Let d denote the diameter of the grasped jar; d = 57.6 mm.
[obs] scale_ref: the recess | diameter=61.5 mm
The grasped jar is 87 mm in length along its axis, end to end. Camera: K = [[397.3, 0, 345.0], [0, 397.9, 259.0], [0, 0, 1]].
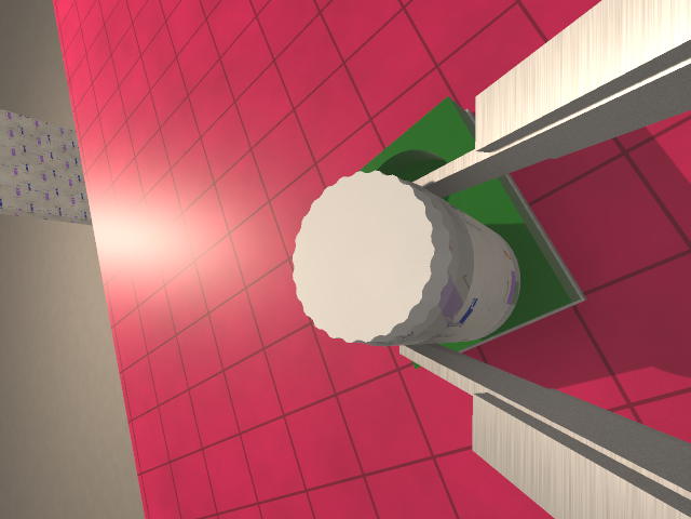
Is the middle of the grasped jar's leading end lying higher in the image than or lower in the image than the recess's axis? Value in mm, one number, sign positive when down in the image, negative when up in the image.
34.8
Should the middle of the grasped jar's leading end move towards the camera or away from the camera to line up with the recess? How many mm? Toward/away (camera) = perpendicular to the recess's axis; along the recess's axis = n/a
Away, 38.7 mm
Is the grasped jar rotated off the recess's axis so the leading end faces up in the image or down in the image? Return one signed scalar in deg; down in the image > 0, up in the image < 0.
6
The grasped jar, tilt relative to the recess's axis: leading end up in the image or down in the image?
Down
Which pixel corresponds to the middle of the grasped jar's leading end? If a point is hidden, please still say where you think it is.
x=459, y=281
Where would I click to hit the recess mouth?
x=407, y=205
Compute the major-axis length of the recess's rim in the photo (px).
113 px
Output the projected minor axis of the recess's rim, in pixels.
96 px
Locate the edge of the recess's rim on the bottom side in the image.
x=399, y=260
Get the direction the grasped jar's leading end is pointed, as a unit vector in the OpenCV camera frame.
[0.61, 0.14, 0.78]
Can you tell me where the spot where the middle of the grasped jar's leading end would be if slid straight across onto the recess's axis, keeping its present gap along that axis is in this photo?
x=402, y=203
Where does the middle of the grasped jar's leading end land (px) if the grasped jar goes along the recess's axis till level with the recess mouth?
x=463, y=281
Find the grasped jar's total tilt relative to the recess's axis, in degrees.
6°
